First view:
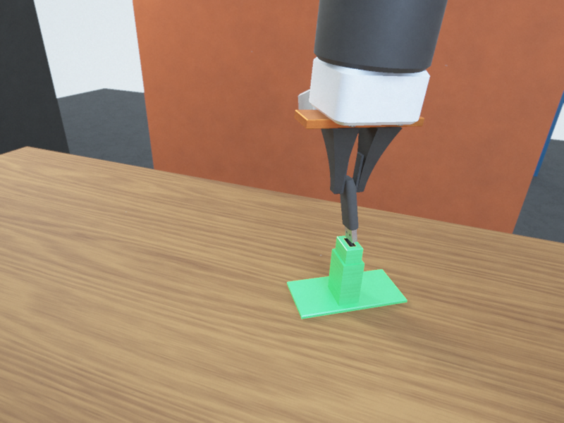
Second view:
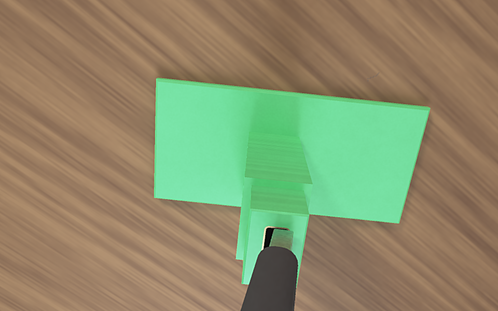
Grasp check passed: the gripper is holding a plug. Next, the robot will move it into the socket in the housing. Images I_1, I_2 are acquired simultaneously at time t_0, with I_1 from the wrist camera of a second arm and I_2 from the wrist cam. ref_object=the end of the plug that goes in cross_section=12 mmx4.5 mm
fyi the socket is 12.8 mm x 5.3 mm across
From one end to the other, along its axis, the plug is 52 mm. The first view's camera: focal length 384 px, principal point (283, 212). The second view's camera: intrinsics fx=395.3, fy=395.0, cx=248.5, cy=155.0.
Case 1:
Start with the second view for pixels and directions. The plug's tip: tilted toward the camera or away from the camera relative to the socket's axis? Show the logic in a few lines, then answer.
If it were straight, the plug would be seen about 35° from end-on
It's seen about 29° from end-on
Its back end leans 35 - 29 = 6° toward the camera, so its tip points away from the camera
Answer: Away
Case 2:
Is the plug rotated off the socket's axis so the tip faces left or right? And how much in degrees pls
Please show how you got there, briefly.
Tip at (282, 253)
10 mm back along its center line: (277, 277)
If it were straight, that would be at (284, 281)
The difference has a component of 6.8 px left
At about 4.85 px/mm, that's 6.8 / 4.85 = 1.4 mm
Its back end leans asin(1.4 / 10) = 8° that way, so its tip points right
Answer: 8° right
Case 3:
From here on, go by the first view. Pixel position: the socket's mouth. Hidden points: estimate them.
(349, 242)
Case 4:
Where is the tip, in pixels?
(351, 239)
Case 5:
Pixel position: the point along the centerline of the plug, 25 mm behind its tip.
(349, 210)
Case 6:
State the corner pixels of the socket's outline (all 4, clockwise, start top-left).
(343, 238), (349, 237), (356, 246), (349, 246)
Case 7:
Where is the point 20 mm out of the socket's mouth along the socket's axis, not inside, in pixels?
(352, 219)
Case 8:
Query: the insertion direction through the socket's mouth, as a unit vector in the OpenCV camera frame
[-0.03, 0.89, 0.46]
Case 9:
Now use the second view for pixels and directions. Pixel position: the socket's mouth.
(274, 251)
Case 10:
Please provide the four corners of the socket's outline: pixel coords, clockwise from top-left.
(266, 227), (288, 229), (281, 274), (260, 272)
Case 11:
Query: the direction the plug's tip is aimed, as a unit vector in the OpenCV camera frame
[0.18, -0.26, 0.95]
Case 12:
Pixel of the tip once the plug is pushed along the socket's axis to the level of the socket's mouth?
(281, 248)
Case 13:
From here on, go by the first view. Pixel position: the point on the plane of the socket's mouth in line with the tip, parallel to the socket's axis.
(351, 241)
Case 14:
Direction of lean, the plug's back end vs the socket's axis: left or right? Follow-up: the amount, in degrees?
10° left
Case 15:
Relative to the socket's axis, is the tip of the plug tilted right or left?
Right
